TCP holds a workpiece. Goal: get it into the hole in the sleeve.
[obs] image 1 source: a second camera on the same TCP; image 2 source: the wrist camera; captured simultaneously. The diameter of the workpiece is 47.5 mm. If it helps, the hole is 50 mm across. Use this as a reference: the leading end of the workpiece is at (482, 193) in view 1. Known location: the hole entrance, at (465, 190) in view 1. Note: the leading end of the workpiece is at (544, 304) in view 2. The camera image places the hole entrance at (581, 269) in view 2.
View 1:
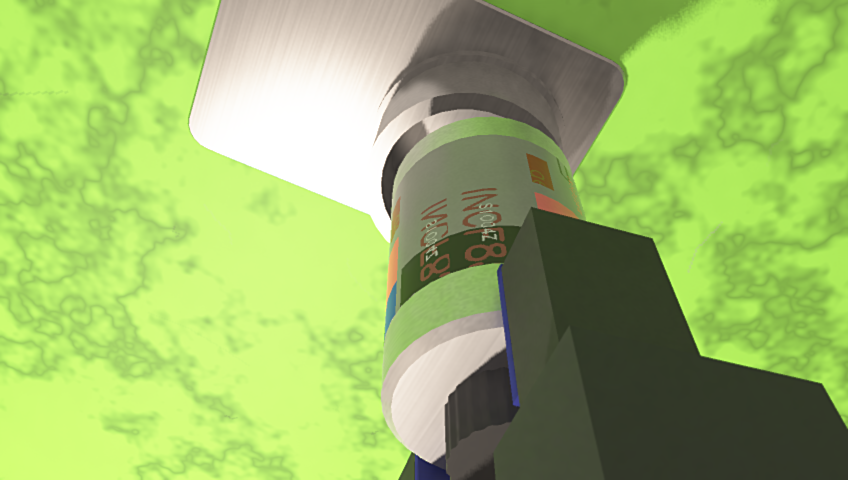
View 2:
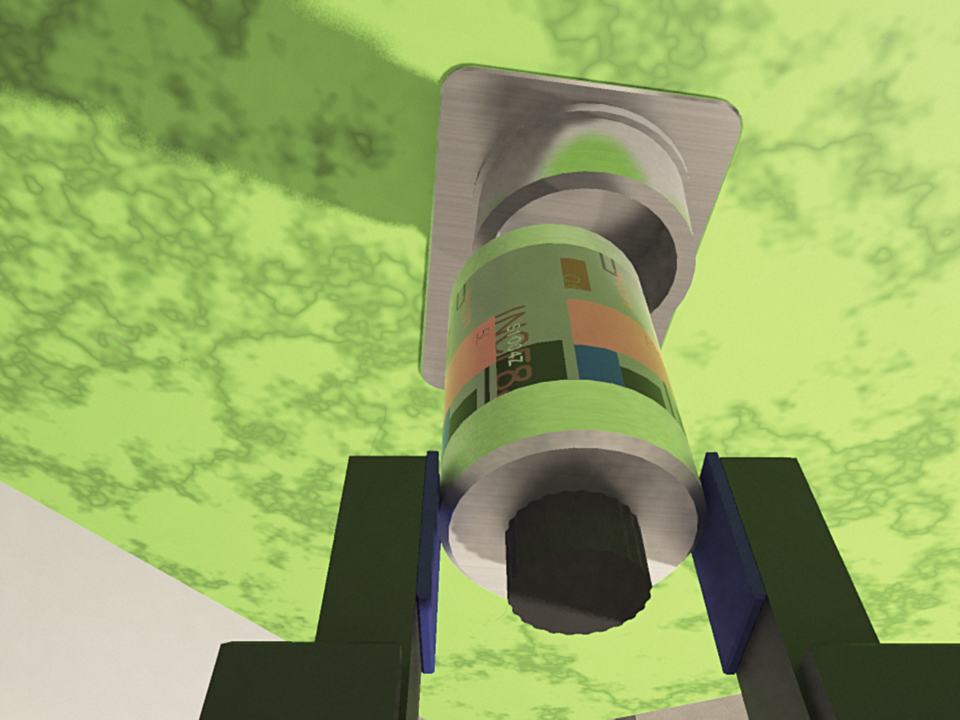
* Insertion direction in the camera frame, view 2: [0.08, -0.69, 0.72]
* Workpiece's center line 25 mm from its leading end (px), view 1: (489, 252)
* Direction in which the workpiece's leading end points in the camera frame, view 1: [0.00, -0.61, 0.79]
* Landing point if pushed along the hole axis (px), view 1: (482, 164)
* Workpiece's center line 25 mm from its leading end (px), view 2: (552, 367)
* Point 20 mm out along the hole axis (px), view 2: (582, 318)
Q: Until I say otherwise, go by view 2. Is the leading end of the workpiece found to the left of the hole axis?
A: Yes
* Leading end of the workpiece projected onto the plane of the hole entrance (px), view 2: (546, 261)
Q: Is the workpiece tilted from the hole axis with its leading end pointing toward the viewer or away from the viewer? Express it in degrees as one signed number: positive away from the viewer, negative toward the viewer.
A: 6
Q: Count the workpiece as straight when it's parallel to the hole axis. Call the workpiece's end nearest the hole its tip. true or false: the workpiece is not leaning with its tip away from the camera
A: false
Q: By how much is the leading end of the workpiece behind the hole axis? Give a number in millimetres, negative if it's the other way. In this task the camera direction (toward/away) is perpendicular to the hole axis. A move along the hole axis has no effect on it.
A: -2.7
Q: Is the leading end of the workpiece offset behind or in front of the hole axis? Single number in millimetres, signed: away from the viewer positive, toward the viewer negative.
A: -2.7
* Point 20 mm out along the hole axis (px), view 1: (463, 224)
